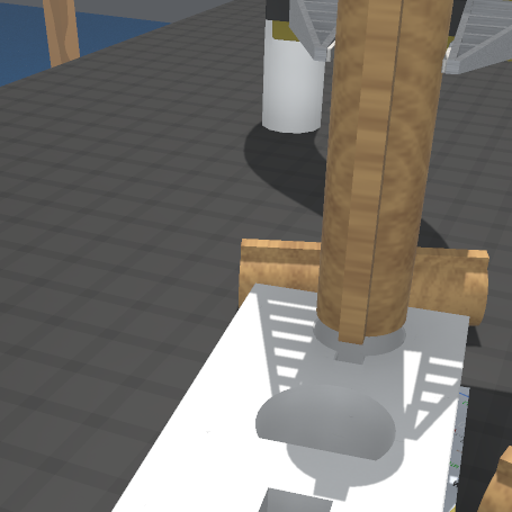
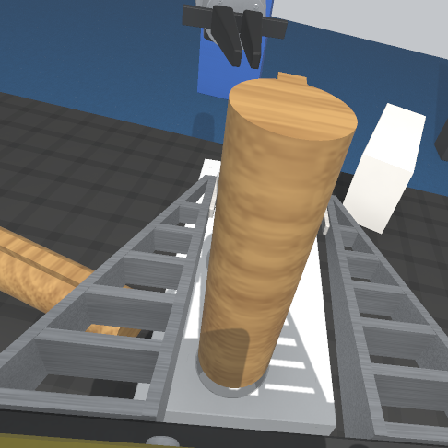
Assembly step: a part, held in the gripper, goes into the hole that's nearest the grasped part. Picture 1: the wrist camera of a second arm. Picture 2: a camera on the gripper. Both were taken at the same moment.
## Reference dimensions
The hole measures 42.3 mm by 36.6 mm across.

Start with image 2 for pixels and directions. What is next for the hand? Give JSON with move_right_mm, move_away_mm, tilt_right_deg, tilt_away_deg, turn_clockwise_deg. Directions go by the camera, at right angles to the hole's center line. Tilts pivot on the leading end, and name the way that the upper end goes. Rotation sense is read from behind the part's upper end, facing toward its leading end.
{"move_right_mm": 0.1, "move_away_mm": -0.1, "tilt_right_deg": 0, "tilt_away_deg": 0, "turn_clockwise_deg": 0}
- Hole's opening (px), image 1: (359, 330)
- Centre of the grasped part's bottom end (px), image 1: (361, 313)
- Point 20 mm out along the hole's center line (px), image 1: (364, 286)
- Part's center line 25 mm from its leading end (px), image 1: (367, 255)
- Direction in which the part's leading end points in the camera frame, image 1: [-0.03, 0.81, 0.59]
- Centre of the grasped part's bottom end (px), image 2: (234, 351)
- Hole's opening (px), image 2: (233, 359)
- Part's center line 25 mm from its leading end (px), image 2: (241, 323)
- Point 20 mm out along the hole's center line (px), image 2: (238, 338)
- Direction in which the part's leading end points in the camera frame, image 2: [-0.20, 0.76, 0.62]
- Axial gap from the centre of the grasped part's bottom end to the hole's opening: 8 mm
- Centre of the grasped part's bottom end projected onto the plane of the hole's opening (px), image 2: (233, 359)
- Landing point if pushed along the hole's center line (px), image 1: (359, 330)
